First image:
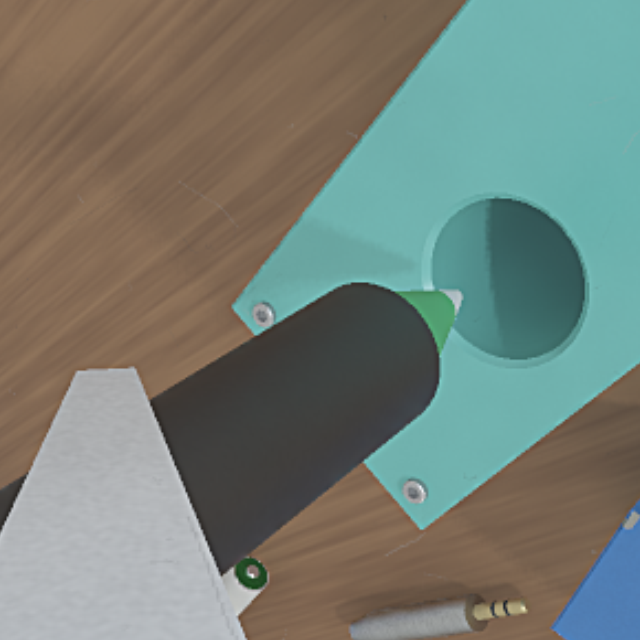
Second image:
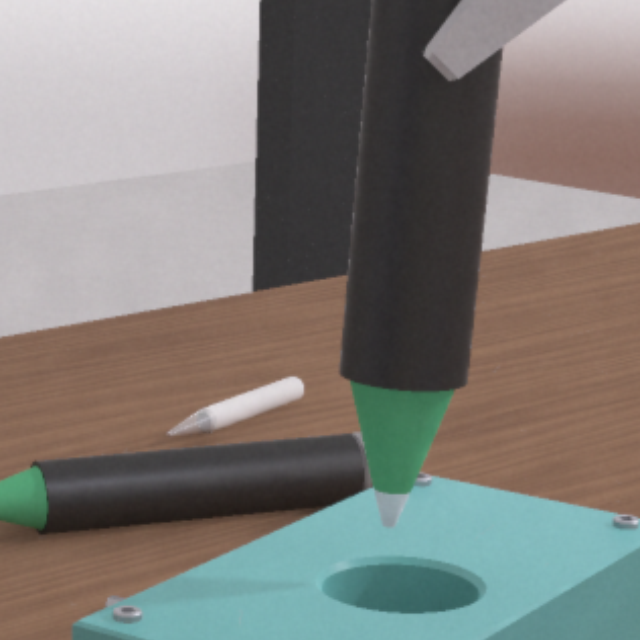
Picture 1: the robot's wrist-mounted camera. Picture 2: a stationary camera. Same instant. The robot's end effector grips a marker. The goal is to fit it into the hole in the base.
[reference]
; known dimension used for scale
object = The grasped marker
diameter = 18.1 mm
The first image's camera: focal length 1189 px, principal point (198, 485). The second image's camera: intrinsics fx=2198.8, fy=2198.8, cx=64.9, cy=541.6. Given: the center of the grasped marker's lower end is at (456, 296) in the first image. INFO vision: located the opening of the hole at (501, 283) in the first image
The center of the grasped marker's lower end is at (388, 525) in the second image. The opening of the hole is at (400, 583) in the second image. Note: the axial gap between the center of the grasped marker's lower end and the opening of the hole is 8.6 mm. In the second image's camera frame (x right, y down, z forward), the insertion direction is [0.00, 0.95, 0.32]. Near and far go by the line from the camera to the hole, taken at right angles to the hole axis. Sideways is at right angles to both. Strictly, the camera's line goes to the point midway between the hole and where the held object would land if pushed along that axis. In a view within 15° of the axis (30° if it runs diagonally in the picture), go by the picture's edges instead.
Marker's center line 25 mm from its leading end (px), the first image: (357, 365)
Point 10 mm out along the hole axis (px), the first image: (464, 309)
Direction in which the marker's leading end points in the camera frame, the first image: [0.60, -0.43, 0.67]
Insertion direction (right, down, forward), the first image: [0.64, -0.44, 0.63]
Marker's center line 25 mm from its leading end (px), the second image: (405, 356)
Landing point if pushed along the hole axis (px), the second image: (385, 581)
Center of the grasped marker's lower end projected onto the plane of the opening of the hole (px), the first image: (488, 275)
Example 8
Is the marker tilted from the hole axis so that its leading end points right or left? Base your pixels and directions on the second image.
Left
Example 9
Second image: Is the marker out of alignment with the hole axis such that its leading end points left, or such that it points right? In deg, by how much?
3° left
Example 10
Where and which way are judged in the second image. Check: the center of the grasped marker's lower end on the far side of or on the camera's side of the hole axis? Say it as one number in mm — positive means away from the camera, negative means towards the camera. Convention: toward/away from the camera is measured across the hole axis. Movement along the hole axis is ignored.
+0.4
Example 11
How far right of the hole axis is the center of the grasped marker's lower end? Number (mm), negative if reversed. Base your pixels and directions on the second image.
-2.1
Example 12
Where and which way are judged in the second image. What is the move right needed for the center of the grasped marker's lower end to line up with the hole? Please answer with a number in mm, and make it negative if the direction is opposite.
+2.1
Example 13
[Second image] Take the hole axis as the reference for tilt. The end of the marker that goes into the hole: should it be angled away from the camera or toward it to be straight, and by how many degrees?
Away from the camera, 2°
